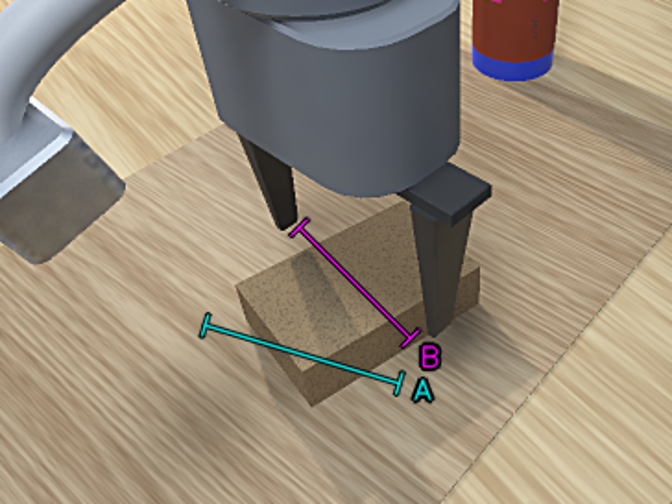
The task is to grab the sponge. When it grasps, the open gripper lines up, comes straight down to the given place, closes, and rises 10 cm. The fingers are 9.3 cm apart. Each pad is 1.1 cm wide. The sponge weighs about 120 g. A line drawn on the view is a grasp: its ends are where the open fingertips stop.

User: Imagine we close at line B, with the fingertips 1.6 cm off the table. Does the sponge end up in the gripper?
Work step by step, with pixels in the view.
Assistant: Open fingertips: (299, 227) and (410, 338)
Way in: clear.
The fingers overlap it by 1.0 cm from their tips.
Width at the pads: 5.9 cm
Once gripped, the pads press on it head-on.
Weight: about 120 g
Center of mass: (362, 294), 0.0 cm horizontally from the middle of where it's gripped
The pads can hold that.
Answer: Yes.
